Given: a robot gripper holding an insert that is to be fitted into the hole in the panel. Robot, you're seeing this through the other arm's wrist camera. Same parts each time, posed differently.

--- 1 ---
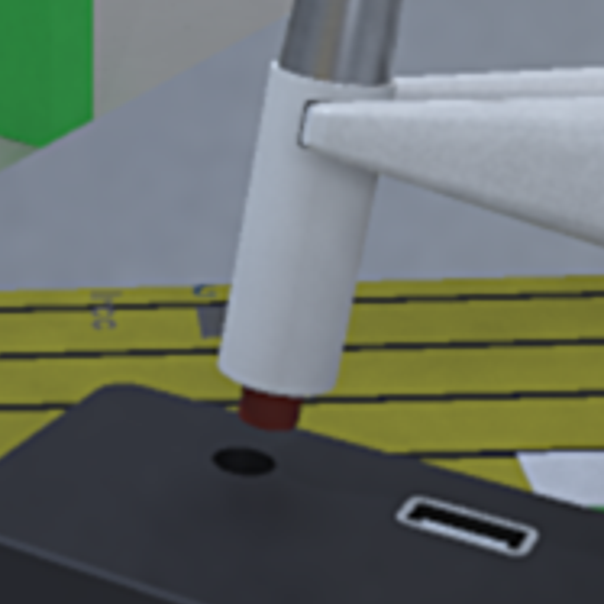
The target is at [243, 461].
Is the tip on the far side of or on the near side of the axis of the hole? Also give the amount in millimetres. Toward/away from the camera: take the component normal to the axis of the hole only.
far side, 2 mm

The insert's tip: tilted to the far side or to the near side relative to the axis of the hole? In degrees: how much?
near side, 3°

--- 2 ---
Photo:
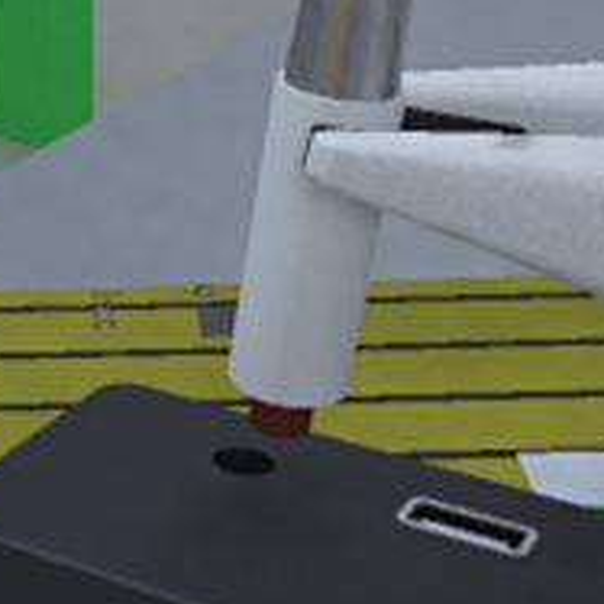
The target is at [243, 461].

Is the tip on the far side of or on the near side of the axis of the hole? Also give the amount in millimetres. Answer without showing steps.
far side, 1 mm

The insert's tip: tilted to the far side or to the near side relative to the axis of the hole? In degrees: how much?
far side, 2°

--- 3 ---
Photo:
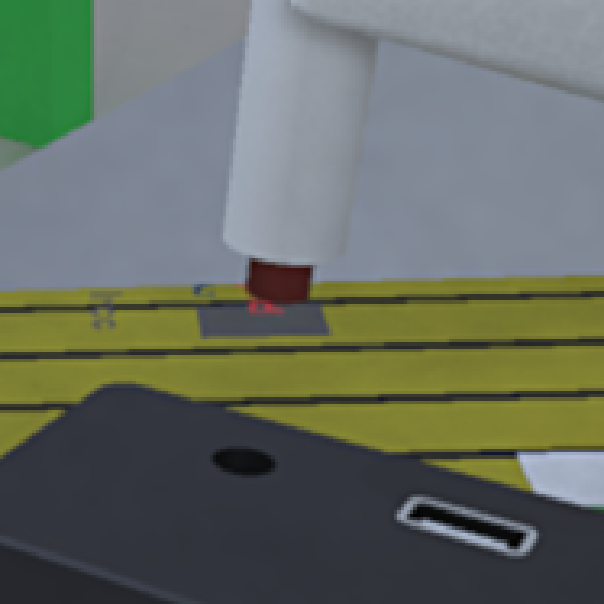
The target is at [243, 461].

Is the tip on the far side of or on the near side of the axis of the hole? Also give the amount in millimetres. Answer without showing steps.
far side, 1 mm

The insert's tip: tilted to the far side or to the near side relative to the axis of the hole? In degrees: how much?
0°

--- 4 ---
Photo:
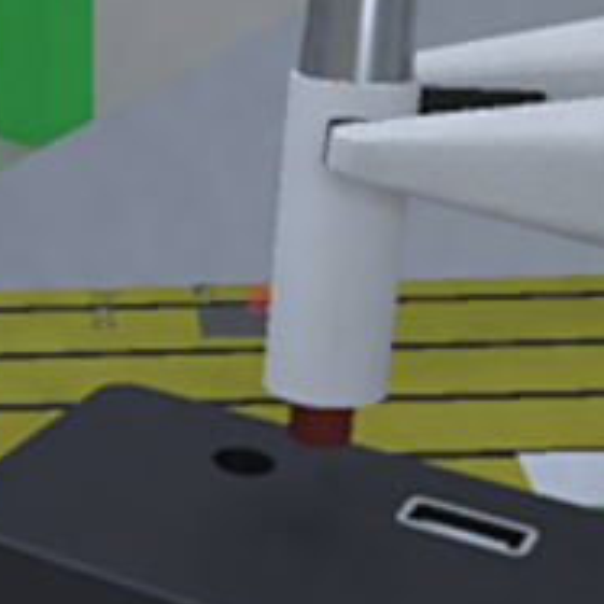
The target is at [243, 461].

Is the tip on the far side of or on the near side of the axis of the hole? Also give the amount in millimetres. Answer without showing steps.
near side, 2 mm

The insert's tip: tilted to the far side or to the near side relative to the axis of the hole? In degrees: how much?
near side, 6°

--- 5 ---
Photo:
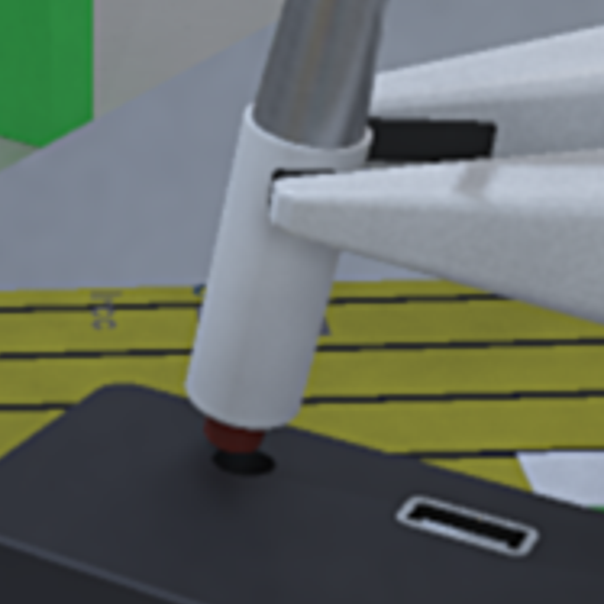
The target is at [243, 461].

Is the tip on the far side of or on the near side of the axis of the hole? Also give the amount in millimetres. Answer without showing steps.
far side, 5 mm

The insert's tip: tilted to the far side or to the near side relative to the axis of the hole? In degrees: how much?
far side, 8°

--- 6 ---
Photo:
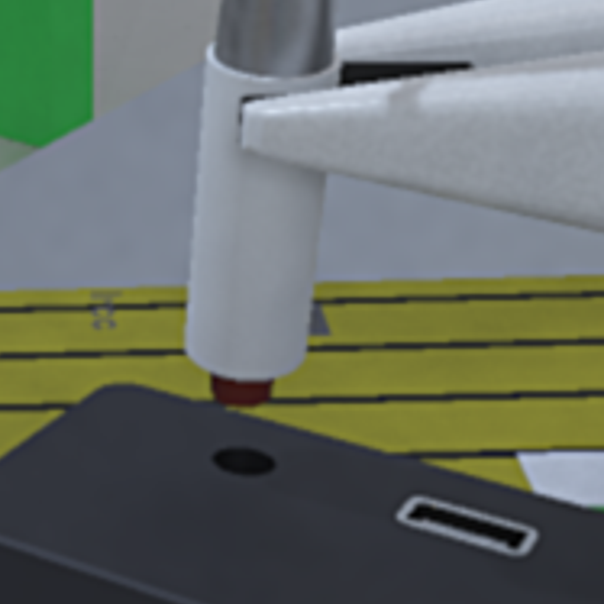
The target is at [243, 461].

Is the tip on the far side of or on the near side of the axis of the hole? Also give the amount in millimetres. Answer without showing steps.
0 mm

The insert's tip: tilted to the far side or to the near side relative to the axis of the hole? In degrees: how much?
far side, 8°

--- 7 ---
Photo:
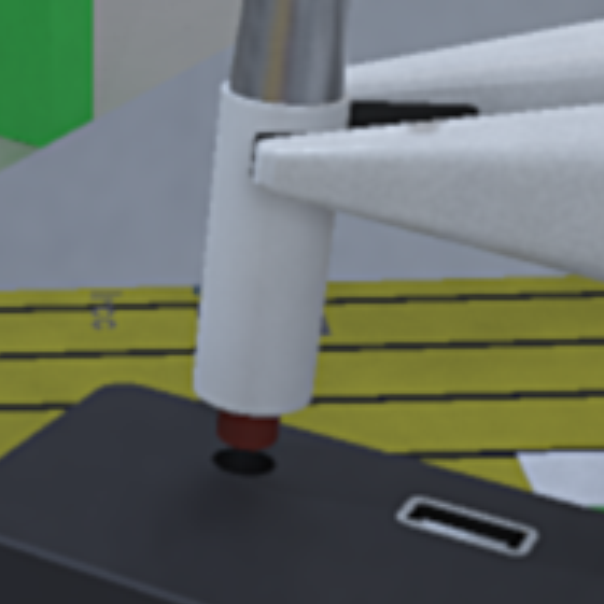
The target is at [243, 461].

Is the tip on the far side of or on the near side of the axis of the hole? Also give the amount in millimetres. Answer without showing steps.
0 mm

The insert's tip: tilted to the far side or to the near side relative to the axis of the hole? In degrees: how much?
0°

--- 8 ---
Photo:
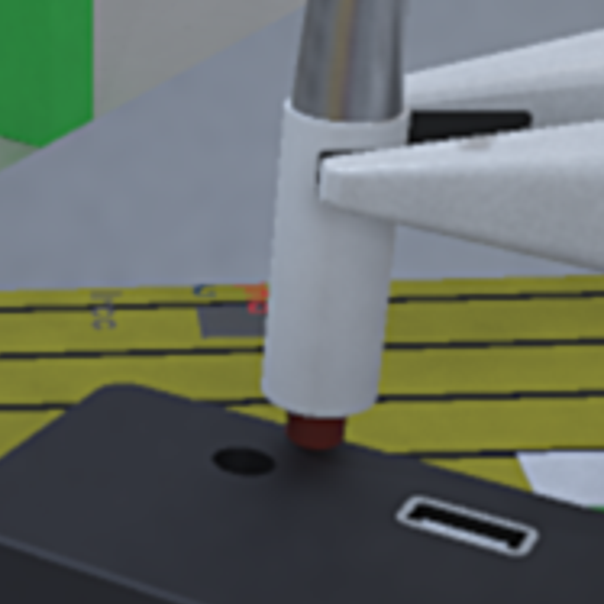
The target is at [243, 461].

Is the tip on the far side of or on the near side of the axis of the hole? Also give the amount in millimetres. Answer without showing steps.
far side, 9 mm

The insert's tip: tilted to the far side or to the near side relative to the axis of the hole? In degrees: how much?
far side, 2°
